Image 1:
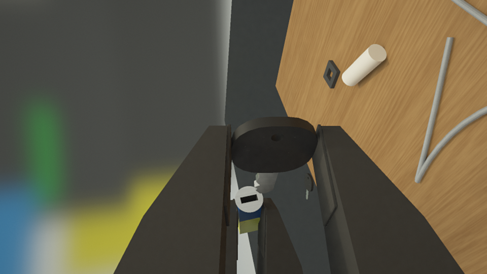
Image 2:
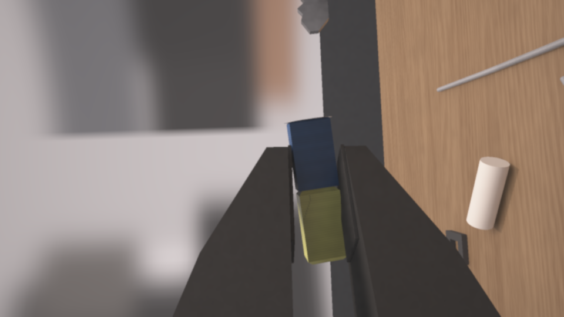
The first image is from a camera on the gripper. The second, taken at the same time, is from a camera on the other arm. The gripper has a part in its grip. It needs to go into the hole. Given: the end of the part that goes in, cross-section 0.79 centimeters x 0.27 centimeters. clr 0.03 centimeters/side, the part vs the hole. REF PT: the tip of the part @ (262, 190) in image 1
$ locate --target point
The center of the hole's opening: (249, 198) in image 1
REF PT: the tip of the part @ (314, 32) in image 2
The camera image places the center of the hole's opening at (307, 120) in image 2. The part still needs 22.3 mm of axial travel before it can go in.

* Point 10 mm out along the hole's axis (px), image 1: (249, 189)
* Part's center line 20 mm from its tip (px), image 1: (268, 166)
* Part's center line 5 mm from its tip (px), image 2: (312, 13)
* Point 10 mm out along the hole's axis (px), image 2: (302, 85)
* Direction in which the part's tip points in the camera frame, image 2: [0.08, 1.00, 0.05]
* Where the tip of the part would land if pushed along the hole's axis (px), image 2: (325, 116)
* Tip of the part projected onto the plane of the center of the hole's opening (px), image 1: (259, 211)
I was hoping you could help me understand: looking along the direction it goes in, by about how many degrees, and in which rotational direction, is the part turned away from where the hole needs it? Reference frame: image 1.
10° clockwise
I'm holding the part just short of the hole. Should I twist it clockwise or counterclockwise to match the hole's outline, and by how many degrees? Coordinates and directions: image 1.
Counterclockwise, 10 degrees.
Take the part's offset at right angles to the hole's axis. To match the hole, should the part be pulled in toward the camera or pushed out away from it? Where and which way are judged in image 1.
Pushed out
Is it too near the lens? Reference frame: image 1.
Yes
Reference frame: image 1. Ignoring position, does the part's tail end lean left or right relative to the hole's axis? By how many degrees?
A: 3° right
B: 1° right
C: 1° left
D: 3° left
A
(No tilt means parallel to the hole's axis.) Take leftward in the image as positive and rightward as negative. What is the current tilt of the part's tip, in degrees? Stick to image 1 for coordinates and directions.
3°
